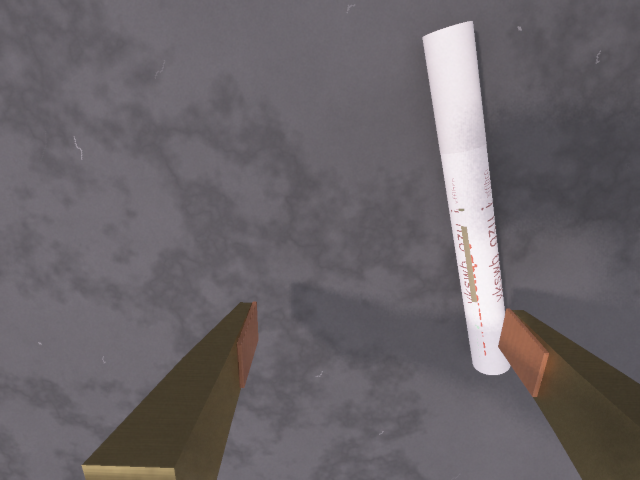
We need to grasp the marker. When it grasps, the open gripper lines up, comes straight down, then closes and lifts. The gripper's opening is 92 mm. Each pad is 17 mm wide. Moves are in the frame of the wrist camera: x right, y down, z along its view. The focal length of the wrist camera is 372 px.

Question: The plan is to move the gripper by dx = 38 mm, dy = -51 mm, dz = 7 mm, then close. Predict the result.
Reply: It's held firmly, and lifts cleanly.

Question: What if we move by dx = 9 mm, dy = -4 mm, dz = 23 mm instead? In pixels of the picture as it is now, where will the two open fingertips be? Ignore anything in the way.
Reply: (286, 299) and (496, 305)

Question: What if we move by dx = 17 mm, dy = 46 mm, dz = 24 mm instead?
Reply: (306, 411) and (514, 417)

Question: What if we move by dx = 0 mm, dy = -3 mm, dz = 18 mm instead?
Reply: (264, 304) and (480, 310)

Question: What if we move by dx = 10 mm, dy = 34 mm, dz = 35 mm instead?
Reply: (291, 376) and (487, 382)

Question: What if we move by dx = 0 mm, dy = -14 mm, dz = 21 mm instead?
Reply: (265, 278) and (478, 284)
